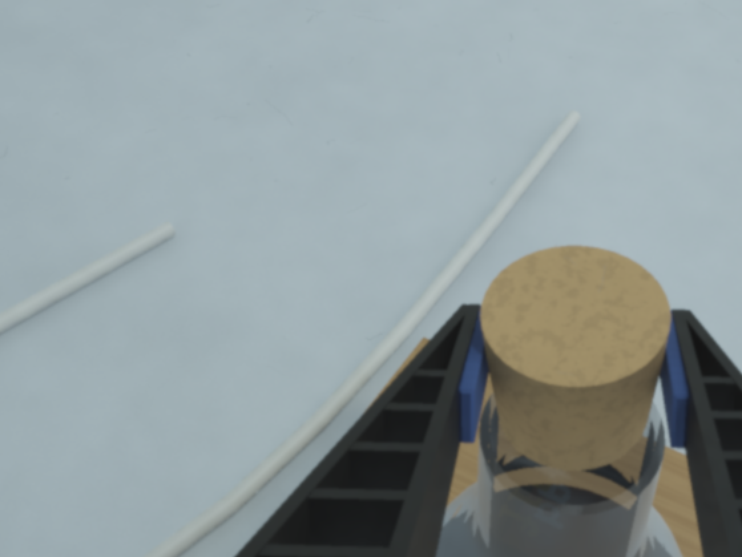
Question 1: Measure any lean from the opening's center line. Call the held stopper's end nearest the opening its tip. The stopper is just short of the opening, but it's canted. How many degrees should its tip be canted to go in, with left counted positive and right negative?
+4°
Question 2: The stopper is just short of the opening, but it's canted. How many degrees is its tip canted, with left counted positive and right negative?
-4°
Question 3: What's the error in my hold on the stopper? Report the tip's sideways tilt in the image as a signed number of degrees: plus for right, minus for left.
4°
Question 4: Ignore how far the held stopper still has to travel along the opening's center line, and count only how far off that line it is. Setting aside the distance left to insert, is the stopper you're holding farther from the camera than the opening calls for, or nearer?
Farther
